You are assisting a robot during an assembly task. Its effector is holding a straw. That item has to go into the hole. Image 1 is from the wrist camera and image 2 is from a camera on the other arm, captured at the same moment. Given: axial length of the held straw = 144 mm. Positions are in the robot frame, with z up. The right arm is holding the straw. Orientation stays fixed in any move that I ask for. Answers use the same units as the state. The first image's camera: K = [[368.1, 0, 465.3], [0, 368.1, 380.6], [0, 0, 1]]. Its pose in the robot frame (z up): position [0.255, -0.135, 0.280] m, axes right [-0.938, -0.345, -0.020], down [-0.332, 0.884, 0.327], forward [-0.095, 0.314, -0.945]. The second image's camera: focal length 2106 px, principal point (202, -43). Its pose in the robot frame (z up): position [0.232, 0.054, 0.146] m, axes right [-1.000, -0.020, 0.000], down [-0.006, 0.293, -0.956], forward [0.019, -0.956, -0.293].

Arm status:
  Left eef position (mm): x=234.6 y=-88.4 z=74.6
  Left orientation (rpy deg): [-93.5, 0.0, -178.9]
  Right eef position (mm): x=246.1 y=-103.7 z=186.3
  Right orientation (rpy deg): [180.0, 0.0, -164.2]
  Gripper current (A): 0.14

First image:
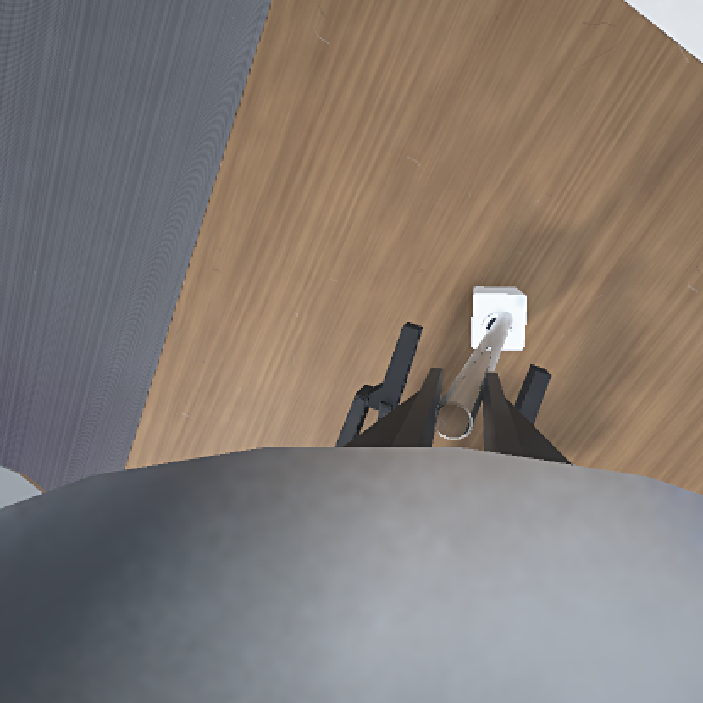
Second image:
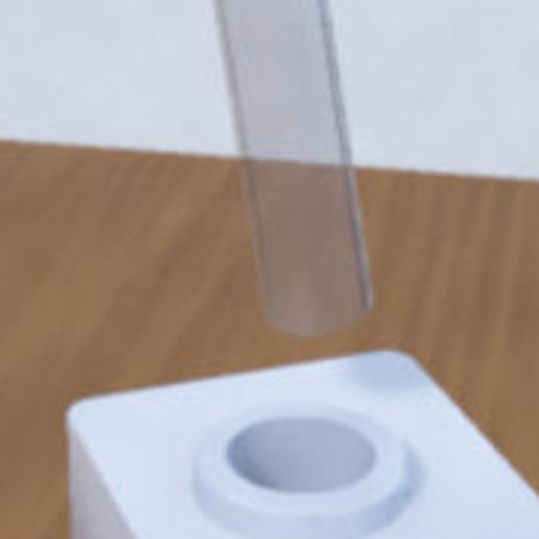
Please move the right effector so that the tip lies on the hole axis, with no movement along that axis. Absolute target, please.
x=247.7 y=-95.9 z=186.3

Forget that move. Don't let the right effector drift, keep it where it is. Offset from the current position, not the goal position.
x=0.0 y=0.0 z=0.0
